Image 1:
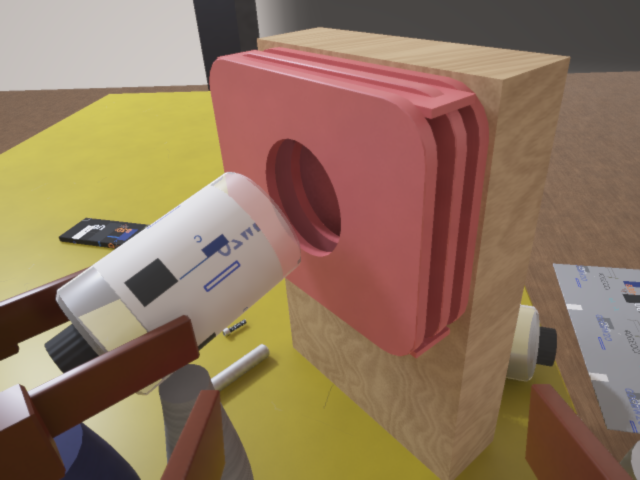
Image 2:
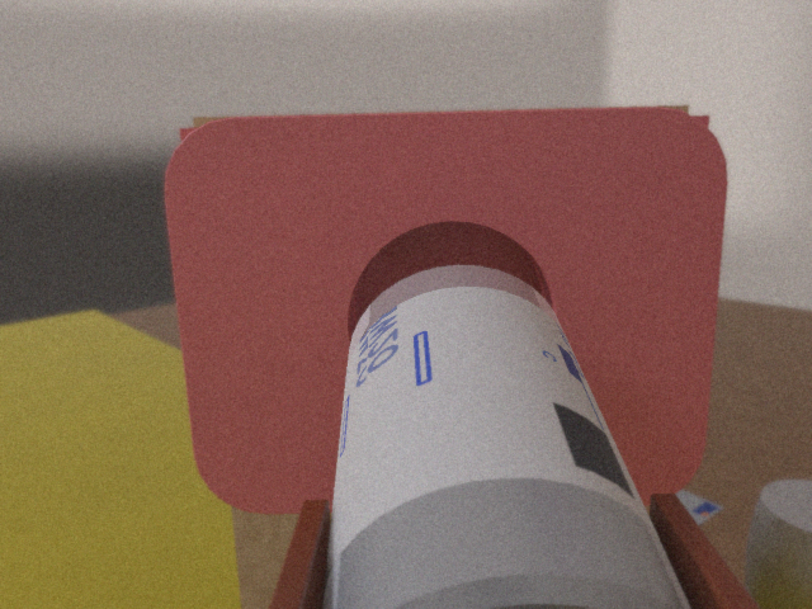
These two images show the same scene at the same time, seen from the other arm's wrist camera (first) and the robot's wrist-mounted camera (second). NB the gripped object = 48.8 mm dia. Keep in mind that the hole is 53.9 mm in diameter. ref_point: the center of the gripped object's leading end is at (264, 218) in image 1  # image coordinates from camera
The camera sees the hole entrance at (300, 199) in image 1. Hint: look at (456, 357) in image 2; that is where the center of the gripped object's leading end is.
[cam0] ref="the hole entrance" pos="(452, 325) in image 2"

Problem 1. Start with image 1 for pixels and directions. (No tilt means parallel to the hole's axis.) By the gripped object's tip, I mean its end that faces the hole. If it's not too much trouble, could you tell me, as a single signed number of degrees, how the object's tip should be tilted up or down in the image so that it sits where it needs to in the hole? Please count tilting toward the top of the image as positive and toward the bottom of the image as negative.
-14°
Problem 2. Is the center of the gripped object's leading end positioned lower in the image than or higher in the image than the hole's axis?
Lower
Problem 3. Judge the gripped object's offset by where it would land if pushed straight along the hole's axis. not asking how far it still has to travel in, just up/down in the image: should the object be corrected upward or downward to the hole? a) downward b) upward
b
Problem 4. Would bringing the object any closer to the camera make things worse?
No
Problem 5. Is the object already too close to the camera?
No
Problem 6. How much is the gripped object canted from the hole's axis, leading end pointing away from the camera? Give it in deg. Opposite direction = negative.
-7
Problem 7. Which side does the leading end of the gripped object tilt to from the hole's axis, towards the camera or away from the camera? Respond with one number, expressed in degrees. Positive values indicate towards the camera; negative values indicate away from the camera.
7
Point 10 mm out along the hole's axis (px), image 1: (281, 207)
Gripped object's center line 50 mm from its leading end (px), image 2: (485, 534)
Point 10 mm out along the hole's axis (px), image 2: (454, 337)
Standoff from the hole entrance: 19.2 mm
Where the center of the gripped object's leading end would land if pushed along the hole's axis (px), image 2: (452, 333)
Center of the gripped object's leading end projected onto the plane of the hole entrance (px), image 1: (300, 203)
